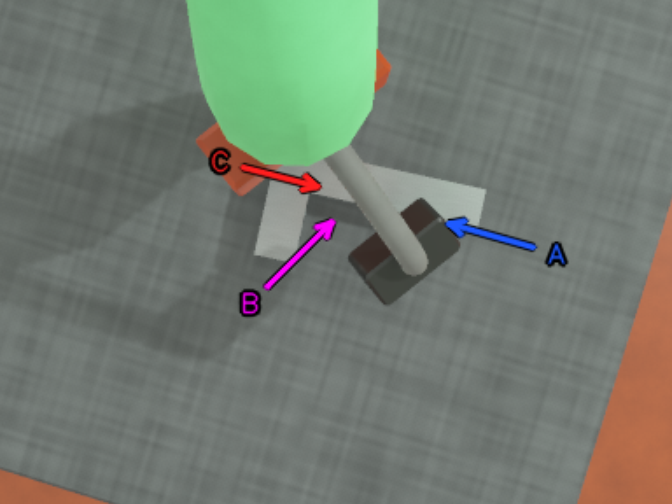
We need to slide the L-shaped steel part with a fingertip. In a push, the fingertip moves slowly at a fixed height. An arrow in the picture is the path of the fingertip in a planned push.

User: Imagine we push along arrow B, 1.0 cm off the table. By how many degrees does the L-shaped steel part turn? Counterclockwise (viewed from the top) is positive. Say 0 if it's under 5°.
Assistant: 0
